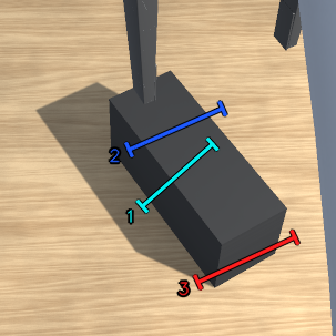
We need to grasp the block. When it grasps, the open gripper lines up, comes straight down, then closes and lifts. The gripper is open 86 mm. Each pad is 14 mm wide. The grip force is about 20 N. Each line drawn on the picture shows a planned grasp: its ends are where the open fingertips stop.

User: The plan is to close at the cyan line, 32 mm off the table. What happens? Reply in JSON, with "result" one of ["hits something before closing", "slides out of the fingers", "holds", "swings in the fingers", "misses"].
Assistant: {"result": "holds"}
